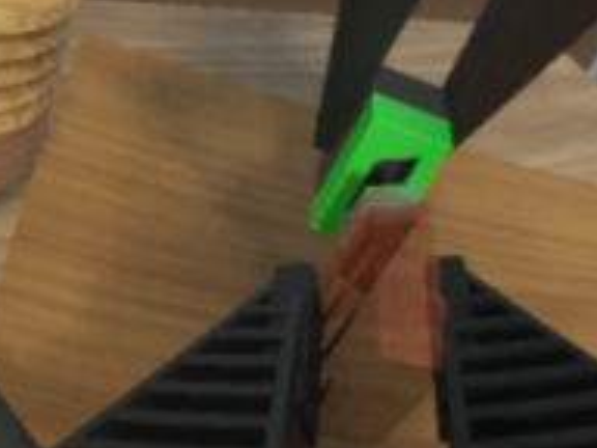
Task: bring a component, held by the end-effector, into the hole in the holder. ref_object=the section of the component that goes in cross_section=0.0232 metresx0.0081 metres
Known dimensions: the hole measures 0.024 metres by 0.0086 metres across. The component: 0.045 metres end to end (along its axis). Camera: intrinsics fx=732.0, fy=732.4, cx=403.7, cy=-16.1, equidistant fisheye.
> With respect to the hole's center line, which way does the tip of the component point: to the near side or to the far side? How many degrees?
0.8 deg to the near side
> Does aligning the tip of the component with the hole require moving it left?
no
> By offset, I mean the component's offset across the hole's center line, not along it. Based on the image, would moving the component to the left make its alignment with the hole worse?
Yes
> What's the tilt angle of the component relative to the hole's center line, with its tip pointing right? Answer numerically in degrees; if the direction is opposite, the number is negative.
-1.5
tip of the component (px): [369, 215]
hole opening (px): [378, 191]
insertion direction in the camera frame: [-0.04, -0.41, 0.91]
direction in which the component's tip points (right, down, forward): [-0.07, -0.43, 0.90]
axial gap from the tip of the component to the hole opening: 8.3 mm
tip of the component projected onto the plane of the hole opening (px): [369, 189]
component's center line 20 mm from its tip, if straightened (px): [370, 289]
